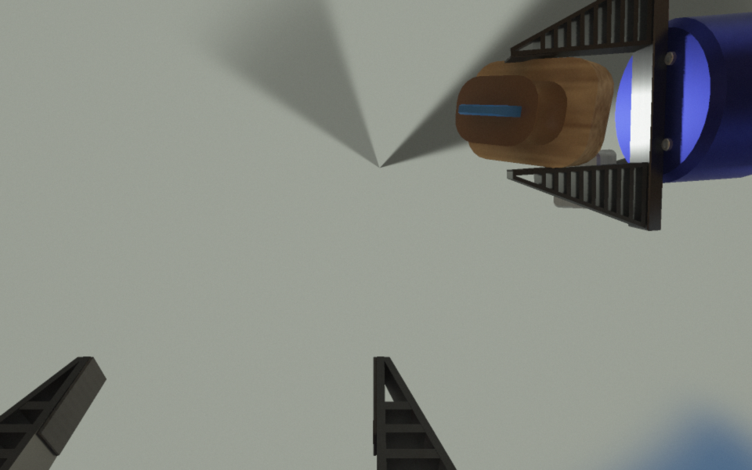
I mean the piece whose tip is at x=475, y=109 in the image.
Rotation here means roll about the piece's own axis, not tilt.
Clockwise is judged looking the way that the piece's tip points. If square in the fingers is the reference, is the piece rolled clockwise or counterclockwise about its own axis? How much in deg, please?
Counterclockwise, 10.2 deg
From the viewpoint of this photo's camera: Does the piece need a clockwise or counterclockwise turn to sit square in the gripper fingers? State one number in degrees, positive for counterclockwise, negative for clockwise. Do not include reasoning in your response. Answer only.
10.2
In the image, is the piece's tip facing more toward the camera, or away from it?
Toward
